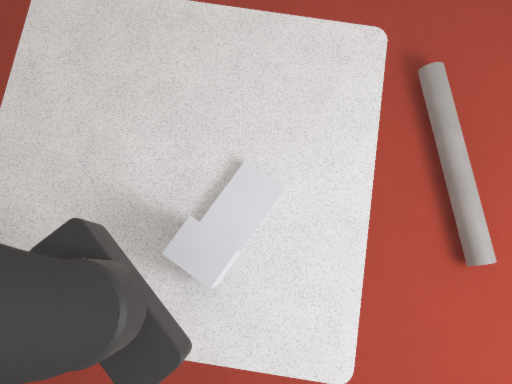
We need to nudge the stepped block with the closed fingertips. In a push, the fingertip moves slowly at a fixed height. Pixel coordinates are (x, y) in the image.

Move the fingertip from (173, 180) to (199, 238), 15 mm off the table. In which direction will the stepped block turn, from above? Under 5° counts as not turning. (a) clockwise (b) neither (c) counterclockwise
c
